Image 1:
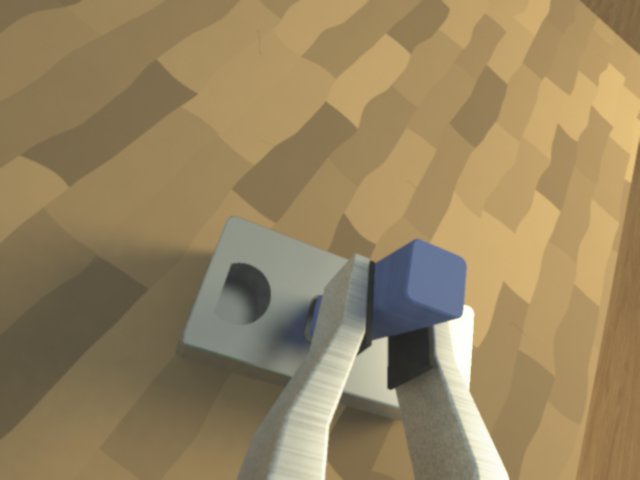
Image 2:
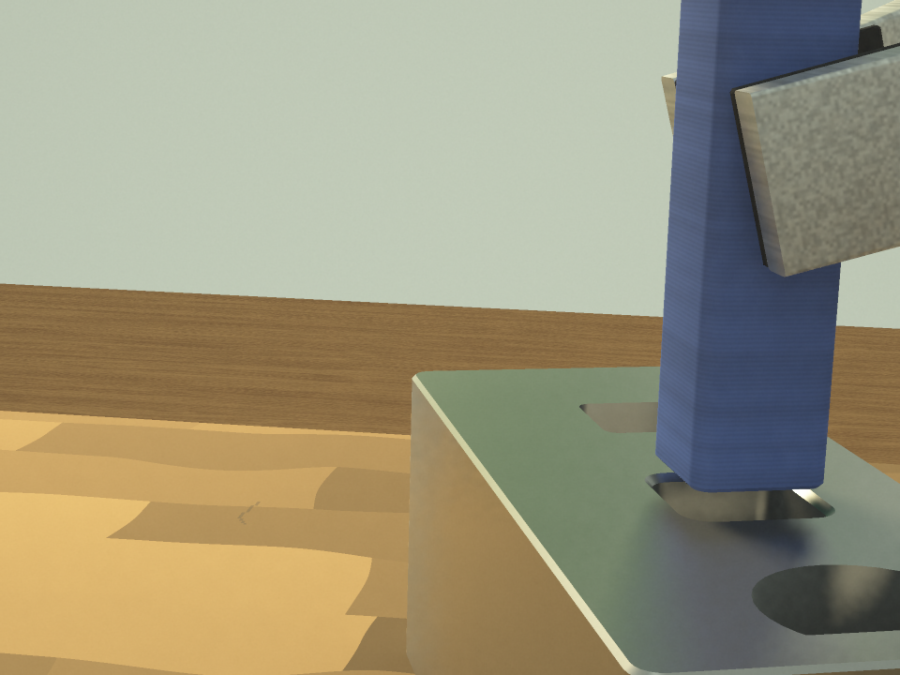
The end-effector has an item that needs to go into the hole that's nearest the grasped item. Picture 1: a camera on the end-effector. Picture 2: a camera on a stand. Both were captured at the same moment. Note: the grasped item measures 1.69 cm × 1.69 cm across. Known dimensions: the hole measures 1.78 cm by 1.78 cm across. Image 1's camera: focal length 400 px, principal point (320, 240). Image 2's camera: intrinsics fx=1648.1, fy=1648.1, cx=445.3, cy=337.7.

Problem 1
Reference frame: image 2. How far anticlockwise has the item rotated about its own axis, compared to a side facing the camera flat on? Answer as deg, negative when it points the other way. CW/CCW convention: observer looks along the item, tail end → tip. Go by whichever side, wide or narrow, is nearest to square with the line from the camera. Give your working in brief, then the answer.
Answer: Across its tip, its midline runs from (675, 473) to (797, 469)
Square to the camera, that would run from (672, 466) to (803, 476)
So it's rolled about 22° anticlockwise
Final answer: 22

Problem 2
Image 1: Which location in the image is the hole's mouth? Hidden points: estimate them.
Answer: (329, 323)

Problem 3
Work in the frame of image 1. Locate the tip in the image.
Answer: (332, 321)

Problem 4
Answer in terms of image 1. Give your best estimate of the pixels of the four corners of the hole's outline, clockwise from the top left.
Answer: (314, 295), (353, 309), (345, 352), (303, 338)

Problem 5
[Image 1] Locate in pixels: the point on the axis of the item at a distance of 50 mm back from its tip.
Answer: (402, 292)

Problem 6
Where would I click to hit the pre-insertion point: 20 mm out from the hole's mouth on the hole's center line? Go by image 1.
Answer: (351, 314)

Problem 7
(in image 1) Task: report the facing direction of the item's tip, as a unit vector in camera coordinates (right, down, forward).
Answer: [-0.36, 0.34, 0.87]

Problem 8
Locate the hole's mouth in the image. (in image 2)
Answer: (737, 494)

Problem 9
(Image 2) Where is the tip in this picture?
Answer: (737, 471)

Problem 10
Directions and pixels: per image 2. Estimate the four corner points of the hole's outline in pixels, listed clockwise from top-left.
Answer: (646, 475), (777, 471), (835, 514), (693, 520)

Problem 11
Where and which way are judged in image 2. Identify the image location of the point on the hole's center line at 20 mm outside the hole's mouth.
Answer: (748, 335)

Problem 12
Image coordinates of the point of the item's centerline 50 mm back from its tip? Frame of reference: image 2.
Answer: (765, 58)

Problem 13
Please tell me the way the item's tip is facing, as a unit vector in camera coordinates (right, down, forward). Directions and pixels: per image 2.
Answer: [-0.03, 0.98, 0.21]

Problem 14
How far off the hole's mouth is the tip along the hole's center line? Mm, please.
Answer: 3.0 mm

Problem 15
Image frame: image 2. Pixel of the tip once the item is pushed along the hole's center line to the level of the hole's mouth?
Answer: (735, 494)

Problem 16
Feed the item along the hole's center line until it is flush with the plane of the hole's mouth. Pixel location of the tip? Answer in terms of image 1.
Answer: (329, 322)
